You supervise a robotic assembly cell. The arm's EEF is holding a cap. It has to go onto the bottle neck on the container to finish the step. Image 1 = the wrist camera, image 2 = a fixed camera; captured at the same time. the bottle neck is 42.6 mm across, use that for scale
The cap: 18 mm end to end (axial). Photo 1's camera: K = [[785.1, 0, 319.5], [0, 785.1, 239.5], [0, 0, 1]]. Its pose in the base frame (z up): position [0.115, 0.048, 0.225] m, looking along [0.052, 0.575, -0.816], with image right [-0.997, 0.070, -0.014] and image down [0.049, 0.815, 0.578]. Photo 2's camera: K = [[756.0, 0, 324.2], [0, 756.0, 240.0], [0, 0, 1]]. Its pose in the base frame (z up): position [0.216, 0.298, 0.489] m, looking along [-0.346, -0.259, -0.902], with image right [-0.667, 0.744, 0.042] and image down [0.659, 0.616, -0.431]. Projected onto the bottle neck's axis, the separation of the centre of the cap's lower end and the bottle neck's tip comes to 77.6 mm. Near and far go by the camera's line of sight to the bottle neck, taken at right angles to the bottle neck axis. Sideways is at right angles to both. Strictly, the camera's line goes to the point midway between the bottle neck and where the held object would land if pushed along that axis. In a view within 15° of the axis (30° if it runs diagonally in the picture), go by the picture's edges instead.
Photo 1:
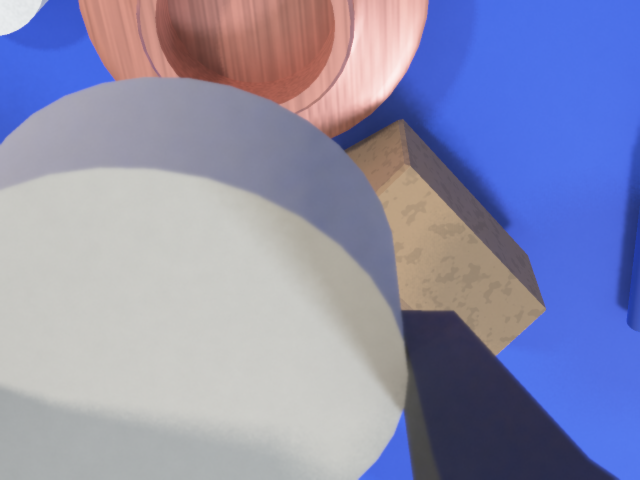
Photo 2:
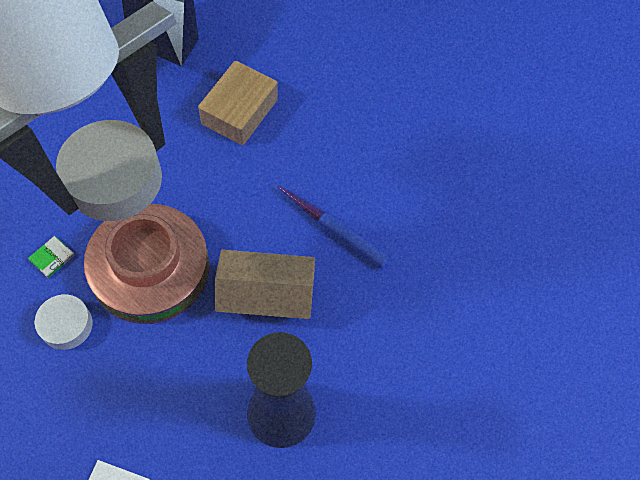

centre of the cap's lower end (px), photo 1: [186, 271]
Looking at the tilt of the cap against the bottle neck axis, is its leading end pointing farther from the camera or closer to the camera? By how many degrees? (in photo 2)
0°
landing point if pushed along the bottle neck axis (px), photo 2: [141, 245]
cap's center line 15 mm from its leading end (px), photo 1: [162, 364]
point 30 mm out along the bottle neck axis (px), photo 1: [228, 93]
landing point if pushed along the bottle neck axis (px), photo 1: [247, 28]
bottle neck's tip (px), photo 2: [140, 245]
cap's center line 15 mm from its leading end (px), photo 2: [107, 163]
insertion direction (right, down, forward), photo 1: [0.01, -0.58, 0.82]
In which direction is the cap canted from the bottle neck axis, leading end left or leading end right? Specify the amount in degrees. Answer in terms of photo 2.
0°
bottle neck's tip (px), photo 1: [245, 27]
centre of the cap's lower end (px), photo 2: [114, 179]
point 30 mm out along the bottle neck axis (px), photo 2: [131, 222]
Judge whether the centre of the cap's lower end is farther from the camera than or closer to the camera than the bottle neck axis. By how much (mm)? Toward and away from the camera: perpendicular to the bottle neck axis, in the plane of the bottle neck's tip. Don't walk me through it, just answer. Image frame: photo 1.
0.0 mm
